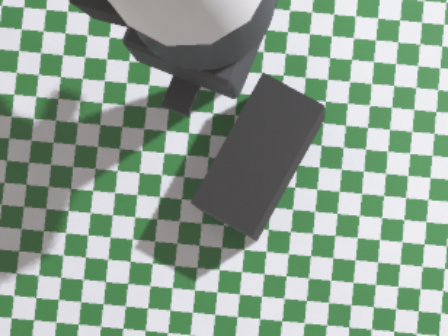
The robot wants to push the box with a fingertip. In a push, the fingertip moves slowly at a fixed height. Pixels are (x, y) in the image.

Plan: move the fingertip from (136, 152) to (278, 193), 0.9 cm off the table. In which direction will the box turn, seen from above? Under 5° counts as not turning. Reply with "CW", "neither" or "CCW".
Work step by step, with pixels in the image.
In the image, it goes mostly right.
The center of mass is at (260, 159).
The push's line passes below the center of mass.
Pushing right, below the center of mass, turns it counterclockwise.
Answer: CCW
